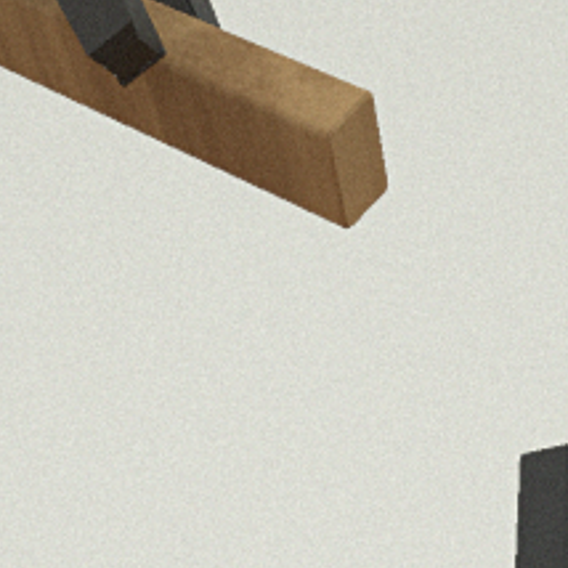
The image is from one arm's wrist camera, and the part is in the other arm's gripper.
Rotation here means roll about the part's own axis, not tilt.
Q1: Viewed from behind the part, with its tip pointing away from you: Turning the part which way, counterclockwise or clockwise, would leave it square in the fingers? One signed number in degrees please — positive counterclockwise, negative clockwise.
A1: -29
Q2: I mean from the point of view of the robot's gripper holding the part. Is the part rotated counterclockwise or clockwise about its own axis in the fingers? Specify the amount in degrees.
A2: counterclockwise, 29 deg
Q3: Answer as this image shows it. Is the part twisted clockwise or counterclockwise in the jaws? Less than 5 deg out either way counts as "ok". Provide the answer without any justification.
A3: clockwise
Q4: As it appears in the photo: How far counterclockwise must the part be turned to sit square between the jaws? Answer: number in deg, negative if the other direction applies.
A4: 29
